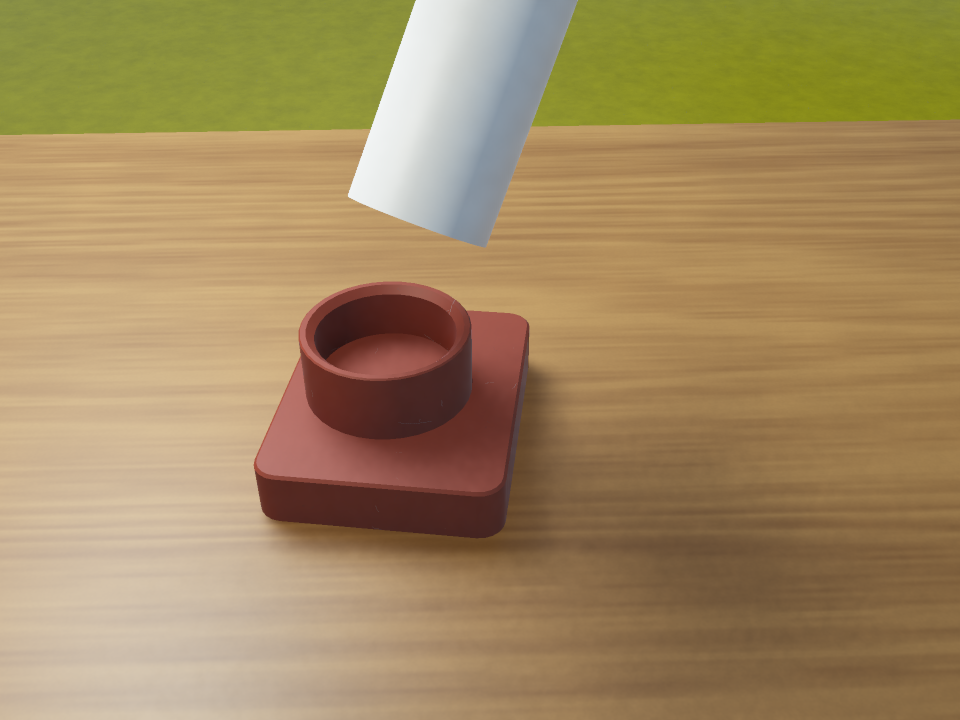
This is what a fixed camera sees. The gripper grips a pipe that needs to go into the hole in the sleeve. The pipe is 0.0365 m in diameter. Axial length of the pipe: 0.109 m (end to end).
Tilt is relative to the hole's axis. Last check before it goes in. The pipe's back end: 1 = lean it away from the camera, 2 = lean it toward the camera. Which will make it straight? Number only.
2
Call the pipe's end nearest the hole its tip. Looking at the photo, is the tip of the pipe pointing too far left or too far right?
It's pointing too far left.
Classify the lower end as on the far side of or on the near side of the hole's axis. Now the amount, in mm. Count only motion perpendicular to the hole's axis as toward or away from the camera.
Far side, 5 mm
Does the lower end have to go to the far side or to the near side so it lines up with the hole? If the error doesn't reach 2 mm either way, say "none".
Near side
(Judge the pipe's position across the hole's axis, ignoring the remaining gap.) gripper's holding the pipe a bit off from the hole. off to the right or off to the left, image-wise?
to the right
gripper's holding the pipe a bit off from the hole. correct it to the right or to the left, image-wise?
to the left
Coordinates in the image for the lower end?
(417, 221)
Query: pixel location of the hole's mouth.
(385, 326)
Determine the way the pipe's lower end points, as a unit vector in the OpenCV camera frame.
[-0.35, 0.93, 0.15]
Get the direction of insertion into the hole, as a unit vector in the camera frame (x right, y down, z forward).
[0.01, 0.80, 0.60]
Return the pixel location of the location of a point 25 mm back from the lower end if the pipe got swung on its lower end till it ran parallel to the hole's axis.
(413, 127)
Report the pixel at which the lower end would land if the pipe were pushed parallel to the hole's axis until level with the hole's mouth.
(421, 315)
